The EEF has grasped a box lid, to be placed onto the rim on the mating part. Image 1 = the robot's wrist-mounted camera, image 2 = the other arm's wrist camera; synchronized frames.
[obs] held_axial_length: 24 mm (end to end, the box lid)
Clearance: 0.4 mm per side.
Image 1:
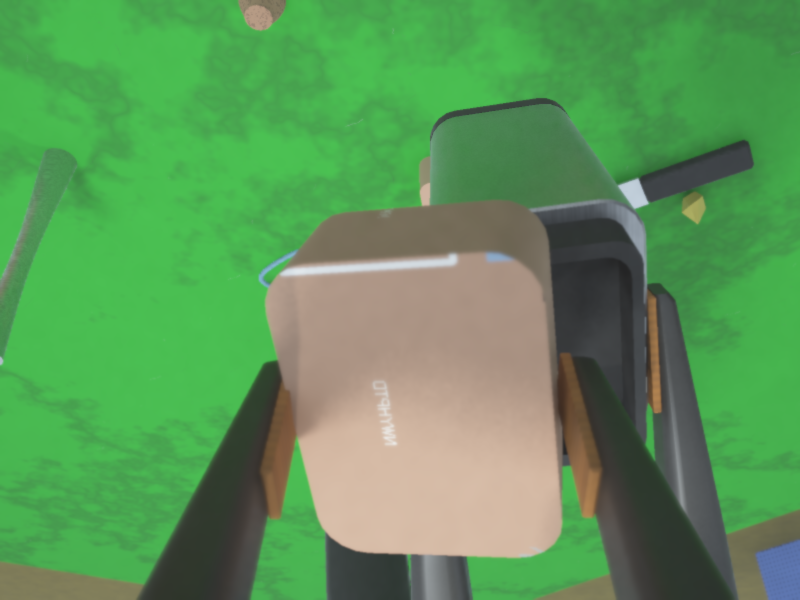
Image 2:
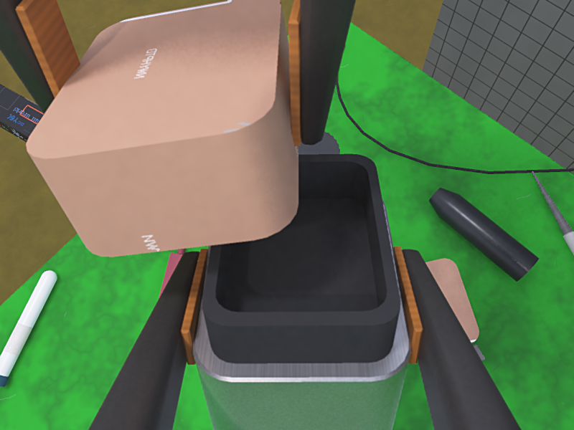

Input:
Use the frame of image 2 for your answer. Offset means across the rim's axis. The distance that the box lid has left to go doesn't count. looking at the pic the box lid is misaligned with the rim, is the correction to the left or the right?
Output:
to the right

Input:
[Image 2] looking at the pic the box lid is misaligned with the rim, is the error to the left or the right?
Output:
to the left

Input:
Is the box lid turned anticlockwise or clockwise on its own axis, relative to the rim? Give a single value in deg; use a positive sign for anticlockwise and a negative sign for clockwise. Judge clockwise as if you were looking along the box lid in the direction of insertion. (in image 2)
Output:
0

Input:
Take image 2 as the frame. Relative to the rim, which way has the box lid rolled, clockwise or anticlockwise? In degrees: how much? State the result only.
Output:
0°

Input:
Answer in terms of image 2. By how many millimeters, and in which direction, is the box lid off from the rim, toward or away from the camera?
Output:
15 mm away from the camera

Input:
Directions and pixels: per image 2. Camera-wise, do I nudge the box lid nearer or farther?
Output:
nearer

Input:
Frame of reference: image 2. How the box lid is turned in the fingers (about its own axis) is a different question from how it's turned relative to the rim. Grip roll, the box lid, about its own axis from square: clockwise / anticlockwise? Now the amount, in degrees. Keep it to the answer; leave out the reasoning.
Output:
anticlockwise, 7°

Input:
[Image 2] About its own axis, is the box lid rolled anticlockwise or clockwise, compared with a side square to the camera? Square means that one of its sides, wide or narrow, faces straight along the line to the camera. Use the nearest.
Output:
clockwise

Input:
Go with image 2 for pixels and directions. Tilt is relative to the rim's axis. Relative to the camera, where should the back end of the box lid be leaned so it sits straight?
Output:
Toward the camera
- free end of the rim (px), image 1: [551, 366]
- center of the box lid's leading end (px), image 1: [439, 349]
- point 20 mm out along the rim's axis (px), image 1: [566, 423]
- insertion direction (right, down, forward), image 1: [0.04, -0.45, 0.89]
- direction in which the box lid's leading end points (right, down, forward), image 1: [0.20, -0.44, 0.88]
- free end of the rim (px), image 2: [300, 226]
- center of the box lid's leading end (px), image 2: [203, 157]
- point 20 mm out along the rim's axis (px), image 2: [299, 154]
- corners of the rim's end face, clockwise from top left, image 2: [225, 155], [373, 153], [405, 324], [198, 326]
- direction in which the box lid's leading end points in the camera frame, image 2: [0.18, 0.73, 0.66]
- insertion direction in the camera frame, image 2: [0.03, 0.73, 0.68]
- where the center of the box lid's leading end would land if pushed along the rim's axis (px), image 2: [208, 190]
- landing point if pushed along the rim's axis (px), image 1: [439, 325]
